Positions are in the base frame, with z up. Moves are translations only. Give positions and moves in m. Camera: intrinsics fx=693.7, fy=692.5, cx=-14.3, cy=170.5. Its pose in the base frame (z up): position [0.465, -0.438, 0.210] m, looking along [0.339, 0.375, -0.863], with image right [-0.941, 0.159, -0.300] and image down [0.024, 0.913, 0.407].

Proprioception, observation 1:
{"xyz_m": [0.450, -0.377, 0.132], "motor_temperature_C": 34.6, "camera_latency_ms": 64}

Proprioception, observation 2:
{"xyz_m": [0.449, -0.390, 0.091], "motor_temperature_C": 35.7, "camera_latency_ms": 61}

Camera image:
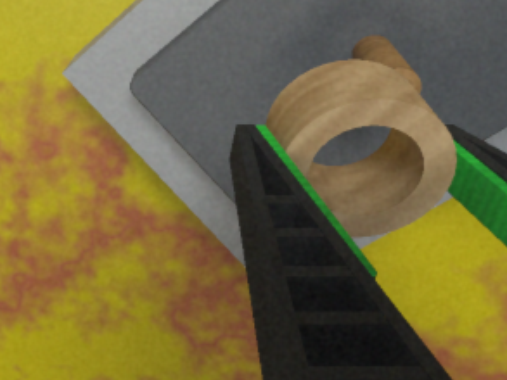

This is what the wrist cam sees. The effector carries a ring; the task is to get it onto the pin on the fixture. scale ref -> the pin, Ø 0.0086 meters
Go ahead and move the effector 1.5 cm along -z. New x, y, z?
[0.449, -0.390, 0.076]
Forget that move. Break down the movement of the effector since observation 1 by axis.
[-0.001, -0.013, -0.041]
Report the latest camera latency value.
61 ms
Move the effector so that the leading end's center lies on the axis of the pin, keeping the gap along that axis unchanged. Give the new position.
[0.435, -0.386, 0.091]
